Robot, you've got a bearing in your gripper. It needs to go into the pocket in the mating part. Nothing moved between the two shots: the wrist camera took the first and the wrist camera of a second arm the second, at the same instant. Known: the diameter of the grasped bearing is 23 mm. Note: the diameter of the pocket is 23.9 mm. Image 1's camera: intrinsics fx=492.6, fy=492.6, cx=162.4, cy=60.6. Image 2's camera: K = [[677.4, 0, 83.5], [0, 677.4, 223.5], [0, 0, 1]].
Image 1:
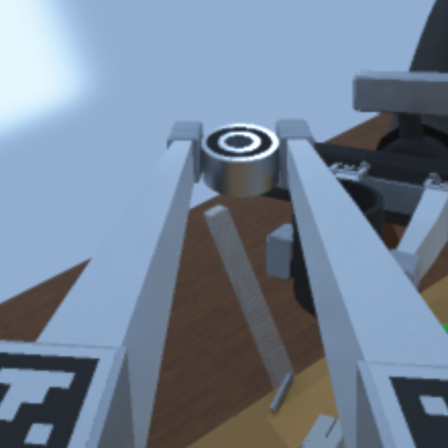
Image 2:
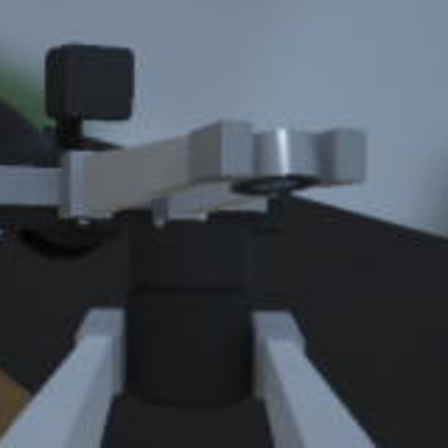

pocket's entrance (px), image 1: [336, 195]
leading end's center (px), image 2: [274, 185]
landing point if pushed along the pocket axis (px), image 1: [241, 212]
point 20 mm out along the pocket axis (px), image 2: [186, 141]
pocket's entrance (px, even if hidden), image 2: [187, 228]
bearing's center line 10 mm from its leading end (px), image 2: [271, 148]
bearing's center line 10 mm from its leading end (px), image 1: [239, 145]

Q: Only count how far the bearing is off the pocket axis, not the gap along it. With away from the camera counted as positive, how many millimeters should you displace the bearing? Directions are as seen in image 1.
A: 15 mm

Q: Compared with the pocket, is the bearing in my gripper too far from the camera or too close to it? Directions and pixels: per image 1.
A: It's too close to the camera.
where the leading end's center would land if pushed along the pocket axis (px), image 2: [275, 233]
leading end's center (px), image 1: [240, 175]
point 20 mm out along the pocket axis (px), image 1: [336, 136]

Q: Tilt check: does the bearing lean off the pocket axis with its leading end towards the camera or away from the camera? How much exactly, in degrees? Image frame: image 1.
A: away, 8 degrees
